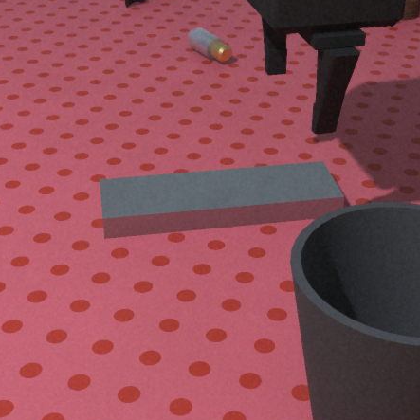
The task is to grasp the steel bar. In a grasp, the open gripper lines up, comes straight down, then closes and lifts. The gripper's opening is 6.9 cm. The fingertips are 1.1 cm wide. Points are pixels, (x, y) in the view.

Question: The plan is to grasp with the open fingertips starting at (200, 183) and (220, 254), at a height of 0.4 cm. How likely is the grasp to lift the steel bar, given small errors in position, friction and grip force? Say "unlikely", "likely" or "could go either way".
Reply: could go either way
